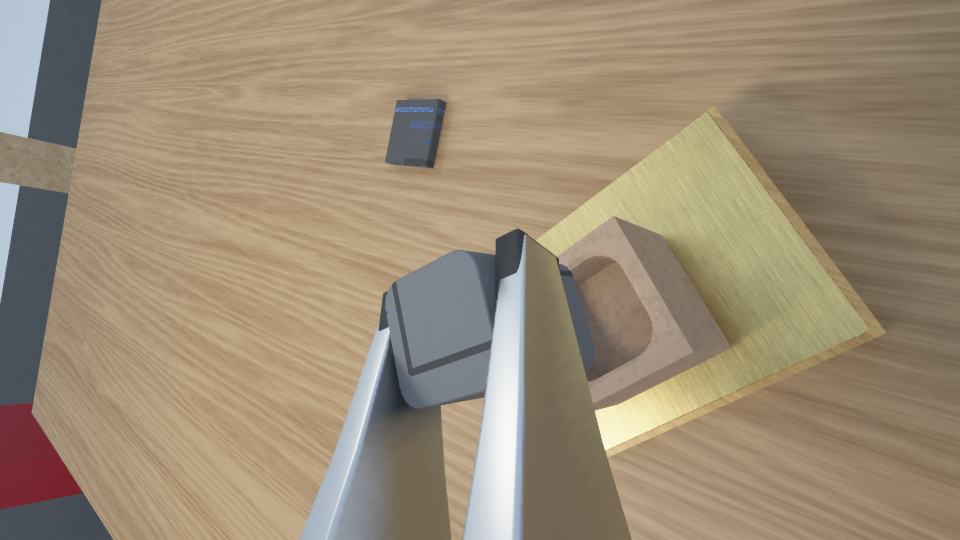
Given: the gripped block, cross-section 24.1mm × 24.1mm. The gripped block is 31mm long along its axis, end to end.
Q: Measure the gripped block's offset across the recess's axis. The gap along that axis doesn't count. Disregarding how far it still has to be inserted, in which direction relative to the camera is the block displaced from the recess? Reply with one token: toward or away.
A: toward

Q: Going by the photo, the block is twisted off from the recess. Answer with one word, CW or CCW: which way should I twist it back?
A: CCW

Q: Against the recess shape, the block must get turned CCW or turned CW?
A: CCW

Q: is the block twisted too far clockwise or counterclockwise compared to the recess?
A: clockwise

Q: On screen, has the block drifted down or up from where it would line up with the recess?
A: Down

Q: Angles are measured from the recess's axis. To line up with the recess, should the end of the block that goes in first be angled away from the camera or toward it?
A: away

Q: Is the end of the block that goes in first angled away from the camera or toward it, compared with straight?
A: toward

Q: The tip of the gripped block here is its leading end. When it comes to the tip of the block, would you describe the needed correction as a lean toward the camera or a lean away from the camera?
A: Away
